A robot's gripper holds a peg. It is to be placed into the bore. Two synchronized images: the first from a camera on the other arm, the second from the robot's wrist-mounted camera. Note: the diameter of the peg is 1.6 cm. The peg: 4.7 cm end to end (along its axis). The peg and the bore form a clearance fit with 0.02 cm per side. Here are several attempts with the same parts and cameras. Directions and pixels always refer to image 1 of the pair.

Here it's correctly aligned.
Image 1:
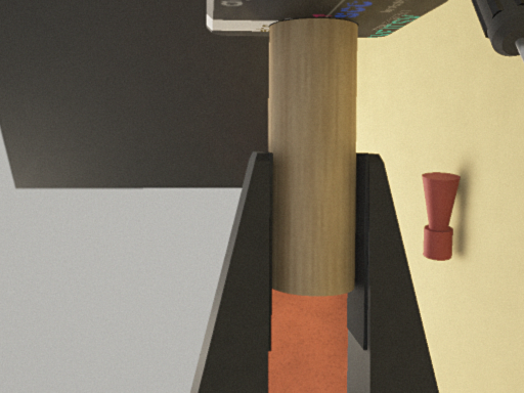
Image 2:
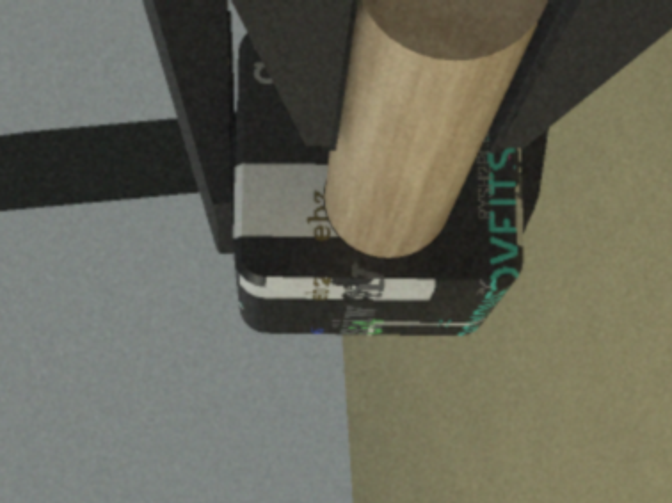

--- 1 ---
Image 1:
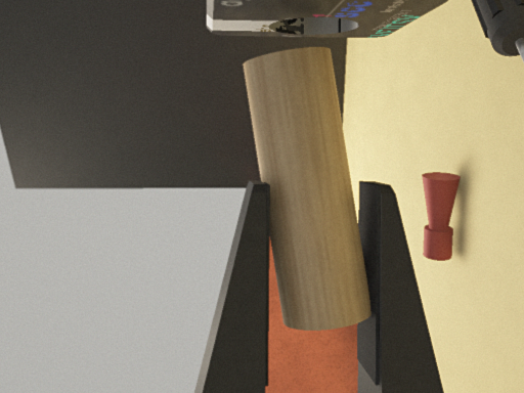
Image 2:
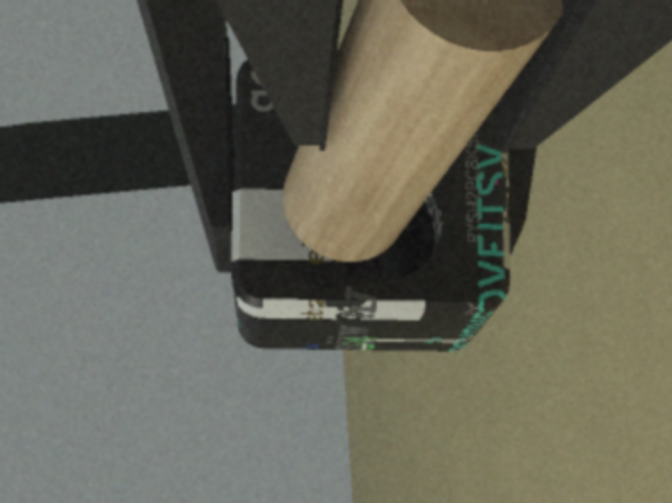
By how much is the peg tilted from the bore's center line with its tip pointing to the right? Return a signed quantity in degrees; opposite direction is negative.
-9
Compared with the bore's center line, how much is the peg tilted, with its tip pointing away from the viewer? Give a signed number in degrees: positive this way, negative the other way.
1
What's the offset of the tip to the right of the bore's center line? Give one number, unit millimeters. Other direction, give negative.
-4.8
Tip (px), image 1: (286, 57)
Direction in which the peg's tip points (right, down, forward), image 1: [-0.15, -0.99, 0.02]
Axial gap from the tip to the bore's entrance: 5.8 mm
